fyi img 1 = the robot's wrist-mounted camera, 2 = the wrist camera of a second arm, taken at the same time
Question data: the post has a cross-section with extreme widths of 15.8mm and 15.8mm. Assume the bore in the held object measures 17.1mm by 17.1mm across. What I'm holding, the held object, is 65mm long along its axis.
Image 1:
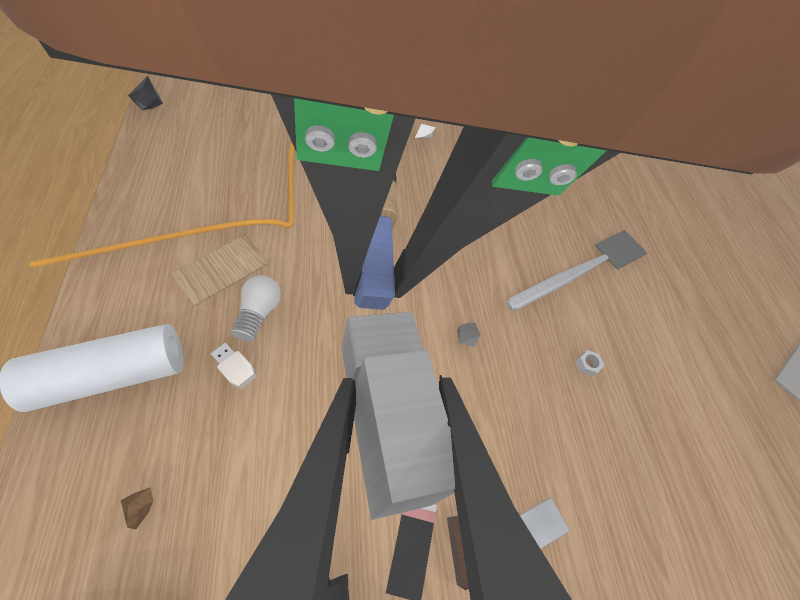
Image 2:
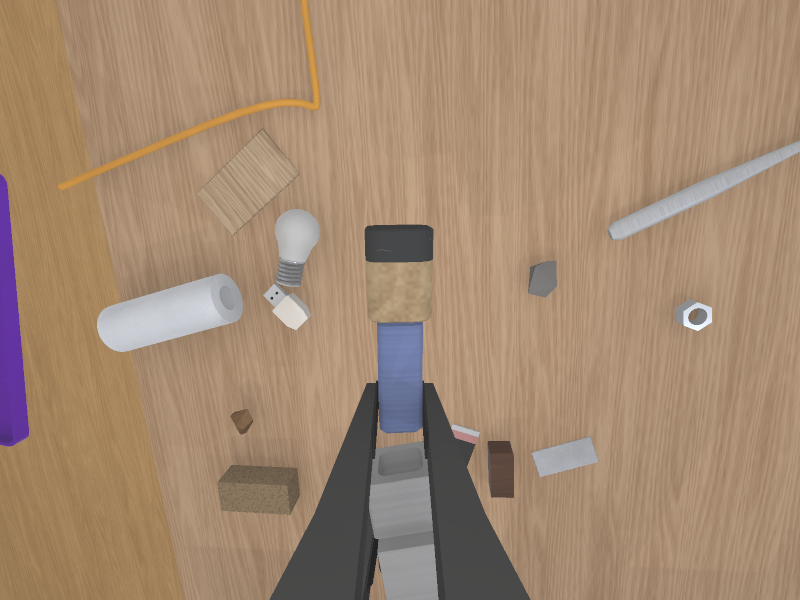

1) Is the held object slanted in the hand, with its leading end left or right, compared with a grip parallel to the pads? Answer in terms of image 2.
left
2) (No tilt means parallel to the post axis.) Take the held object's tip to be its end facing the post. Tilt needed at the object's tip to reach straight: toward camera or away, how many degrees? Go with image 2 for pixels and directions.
Toward, 7.5°
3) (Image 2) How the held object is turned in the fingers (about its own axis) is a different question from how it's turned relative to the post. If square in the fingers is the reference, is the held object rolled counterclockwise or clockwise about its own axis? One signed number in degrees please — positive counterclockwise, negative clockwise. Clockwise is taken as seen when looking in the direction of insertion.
-12.2
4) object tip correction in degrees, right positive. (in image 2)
9.1
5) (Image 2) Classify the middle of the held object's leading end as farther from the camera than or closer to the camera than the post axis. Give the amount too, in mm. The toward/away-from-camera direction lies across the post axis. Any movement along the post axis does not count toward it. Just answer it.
2.7 mm closer
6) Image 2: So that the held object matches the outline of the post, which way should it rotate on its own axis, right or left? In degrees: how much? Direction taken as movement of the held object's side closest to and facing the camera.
2.4 degrees right
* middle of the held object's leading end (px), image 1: (375, 331)
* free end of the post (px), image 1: (374, 303)
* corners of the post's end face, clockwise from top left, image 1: (363, 295), (390, 298), (384, 309), (358, 307)
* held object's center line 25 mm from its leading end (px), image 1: (388, 388)
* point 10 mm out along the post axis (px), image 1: (374, 324)
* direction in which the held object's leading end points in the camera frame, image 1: [-0.22, -0.82, 0.53]
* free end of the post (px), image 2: (400, 423)
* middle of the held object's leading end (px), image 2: (400, 460)
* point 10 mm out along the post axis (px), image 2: (400, 446)
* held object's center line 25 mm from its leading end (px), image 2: (411, 520)
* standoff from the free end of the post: 14.3 mm
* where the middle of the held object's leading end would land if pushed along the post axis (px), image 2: (400, 427)
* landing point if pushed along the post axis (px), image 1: (375, 300)
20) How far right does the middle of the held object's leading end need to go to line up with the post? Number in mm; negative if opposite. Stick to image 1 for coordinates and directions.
-0.4
